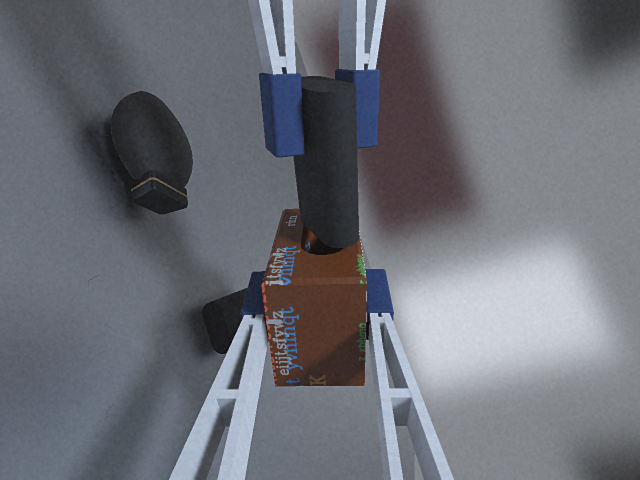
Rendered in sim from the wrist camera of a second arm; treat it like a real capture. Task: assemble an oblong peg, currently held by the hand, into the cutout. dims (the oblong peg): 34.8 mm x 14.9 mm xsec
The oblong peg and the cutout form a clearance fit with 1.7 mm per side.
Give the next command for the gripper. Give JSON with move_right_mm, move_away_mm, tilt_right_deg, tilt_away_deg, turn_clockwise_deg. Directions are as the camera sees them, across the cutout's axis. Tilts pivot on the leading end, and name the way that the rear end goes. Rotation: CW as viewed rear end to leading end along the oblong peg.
{"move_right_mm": -2.0, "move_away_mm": 1.6, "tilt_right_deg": 2, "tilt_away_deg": 4, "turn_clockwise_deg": 28}
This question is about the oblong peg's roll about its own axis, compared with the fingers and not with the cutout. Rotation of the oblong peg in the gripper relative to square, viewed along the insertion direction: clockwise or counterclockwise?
Counterclockwise
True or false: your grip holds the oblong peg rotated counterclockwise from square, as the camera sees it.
True
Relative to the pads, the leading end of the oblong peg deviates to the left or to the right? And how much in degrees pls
right, 4 degrees
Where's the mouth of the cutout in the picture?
(323, 232)
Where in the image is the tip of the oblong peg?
(328, 227)
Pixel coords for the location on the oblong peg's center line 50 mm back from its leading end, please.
(319, 102)
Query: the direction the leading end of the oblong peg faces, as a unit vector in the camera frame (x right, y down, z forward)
[0.07, 0.84, 0.54]
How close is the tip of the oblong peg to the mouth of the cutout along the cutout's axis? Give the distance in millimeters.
3 mm
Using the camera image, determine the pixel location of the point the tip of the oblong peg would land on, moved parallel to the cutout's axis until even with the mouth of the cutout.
(328, 234)
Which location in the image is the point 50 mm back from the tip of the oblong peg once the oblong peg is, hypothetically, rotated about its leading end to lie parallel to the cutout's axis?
(324, 100)
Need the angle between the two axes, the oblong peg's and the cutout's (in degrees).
5 degrees
